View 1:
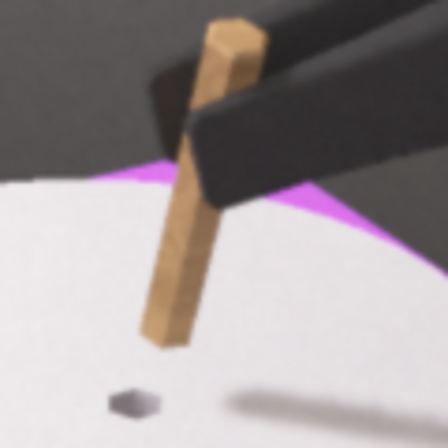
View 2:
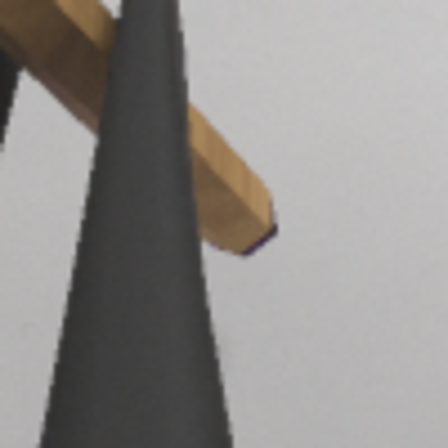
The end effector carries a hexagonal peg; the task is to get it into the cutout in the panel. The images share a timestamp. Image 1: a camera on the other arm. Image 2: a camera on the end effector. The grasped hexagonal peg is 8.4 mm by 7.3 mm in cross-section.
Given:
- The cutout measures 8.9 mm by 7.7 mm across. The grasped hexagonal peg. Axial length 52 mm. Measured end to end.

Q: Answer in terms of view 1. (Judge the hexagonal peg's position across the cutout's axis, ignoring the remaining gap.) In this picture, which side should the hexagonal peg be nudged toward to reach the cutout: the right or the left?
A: It should be nudged toward the left.

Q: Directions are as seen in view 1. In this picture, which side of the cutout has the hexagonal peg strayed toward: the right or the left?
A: It has strayed toward the right.

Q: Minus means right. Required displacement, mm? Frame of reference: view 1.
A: 3.8 mm

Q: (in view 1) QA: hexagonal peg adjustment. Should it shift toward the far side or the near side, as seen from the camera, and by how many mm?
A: Near side, 2.7 mm

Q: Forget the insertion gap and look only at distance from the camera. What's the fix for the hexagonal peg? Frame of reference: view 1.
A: Move it toward the camera.

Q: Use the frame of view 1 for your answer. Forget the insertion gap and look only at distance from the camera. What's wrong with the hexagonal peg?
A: Too far from the camera.

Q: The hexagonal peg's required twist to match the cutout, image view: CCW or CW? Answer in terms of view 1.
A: CCW

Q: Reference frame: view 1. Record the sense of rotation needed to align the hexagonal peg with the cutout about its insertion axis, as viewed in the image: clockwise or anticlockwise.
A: anticlockwise

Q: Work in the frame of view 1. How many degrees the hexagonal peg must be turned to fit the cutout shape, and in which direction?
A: 9° counterclockwise

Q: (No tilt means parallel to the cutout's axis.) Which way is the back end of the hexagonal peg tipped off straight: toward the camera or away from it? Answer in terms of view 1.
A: The back end is tipped toward the camera.

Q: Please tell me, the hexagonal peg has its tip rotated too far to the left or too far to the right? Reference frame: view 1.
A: Too far to the left.

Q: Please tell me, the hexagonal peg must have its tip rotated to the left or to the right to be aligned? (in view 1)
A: To the right.
